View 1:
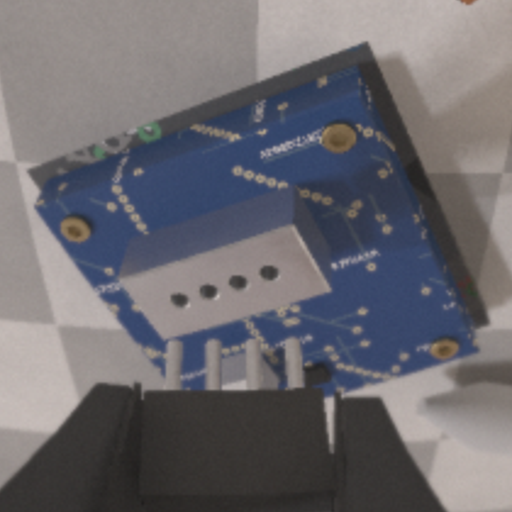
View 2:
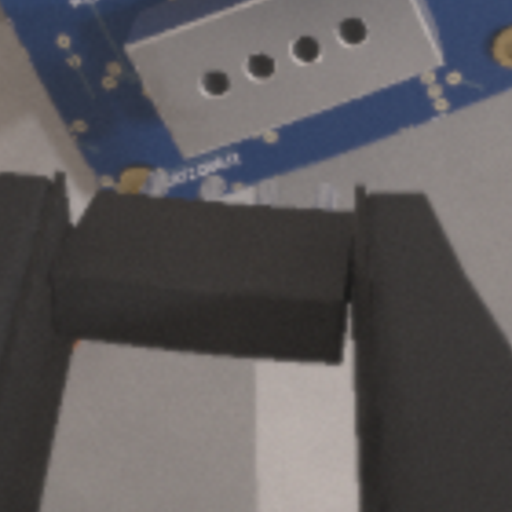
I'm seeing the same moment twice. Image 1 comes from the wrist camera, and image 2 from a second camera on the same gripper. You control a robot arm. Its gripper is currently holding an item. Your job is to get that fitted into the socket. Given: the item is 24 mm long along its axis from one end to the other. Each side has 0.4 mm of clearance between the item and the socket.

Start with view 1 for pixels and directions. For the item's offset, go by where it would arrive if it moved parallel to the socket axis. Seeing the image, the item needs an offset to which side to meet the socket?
The left

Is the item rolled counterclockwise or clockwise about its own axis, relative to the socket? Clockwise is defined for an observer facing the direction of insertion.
Clockwise

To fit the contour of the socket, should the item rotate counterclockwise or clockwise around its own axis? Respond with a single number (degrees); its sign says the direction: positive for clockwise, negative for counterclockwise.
-25

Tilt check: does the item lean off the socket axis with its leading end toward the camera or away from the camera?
Toward

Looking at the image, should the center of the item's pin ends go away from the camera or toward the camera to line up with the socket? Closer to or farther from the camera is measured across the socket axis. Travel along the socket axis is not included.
Away

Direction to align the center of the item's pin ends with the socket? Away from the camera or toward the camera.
Away

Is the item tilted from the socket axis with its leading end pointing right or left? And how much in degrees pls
Left, 5°

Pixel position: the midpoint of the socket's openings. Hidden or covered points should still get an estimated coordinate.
[223, 288]

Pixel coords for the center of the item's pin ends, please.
[233, 343]

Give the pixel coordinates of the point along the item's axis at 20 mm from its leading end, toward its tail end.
[237, 478]

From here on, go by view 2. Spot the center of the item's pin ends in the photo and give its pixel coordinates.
[241, 187]

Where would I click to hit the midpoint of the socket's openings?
[283, 59]

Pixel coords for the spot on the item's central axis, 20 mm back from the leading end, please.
[202, 295]

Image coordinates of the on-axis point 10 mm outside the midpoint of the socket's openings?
[278, 103]

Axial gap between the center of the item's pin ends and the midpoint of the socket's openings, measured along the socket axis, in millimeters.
16.6 mm

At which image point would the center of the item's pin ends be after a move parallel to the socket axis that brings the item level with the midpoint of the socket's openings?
[253, 105]

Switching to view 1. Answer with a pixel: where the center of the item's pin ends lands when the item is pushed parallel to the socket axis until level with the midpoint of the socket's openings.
[242, 261]
